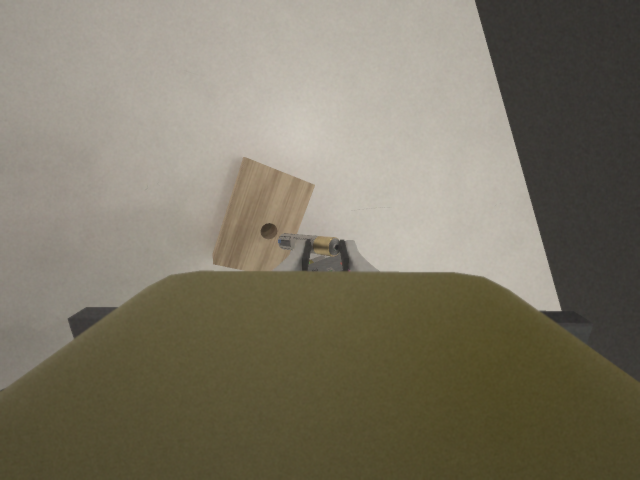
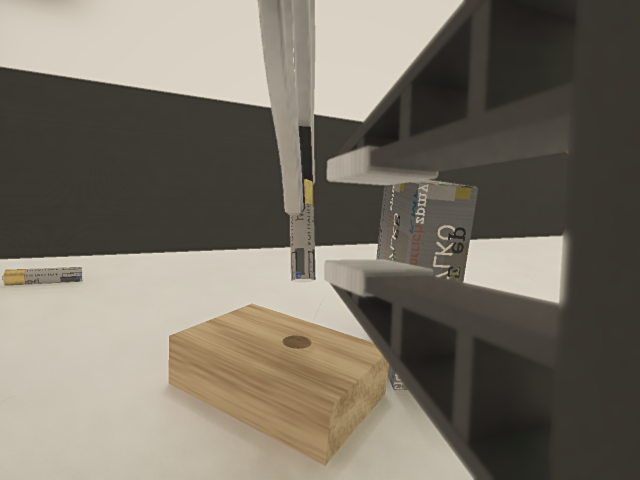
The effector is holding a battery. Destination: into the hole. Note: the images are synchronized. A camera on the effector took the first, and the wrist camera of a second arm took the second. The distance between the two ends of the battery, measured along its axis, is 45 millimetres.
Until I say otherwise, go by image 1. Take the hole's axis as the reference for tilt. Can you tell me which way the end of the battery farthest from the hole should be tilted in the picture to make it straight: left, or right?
Left
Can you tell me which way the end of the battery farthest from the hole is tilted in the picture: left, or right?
Right
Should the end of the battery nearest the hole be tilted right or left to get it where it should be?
right
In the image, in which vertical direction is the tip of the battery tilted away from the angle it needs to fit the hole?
Down
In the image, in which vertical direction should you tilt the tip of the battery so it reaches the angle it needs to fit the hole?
Up
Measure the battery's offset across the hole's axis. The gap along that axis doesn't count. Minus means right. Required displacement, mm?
5 mm
